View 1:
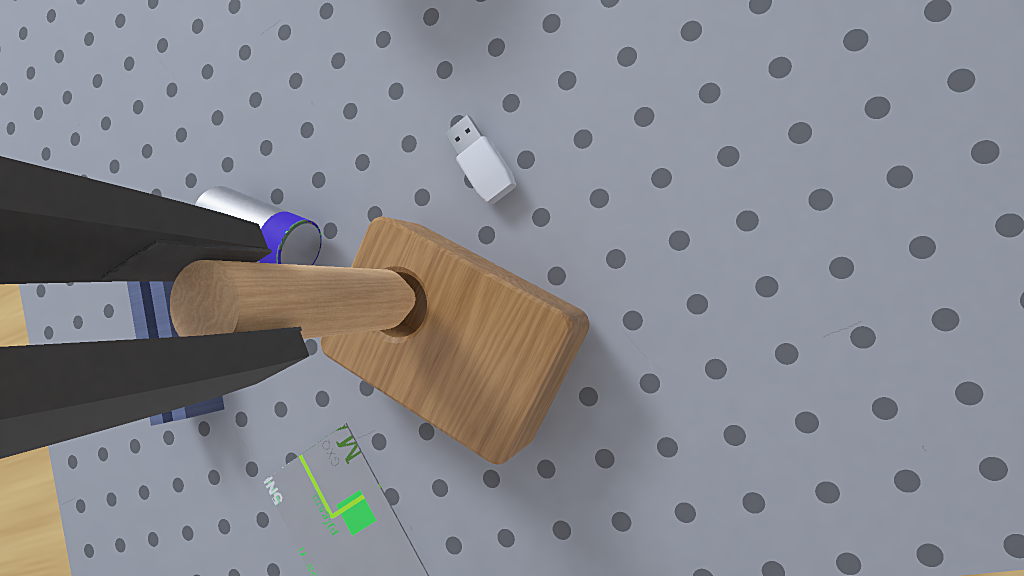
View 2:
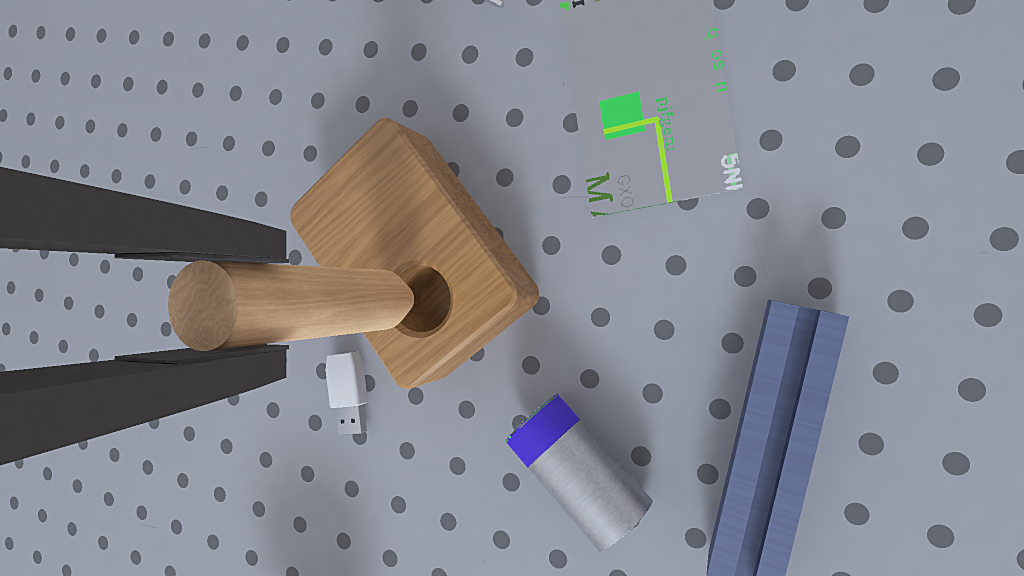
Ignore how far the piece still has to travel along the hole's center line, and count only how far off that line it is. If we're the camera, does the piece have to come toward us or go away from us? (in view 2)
toward us
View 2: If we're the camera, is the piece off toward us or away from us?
away from us
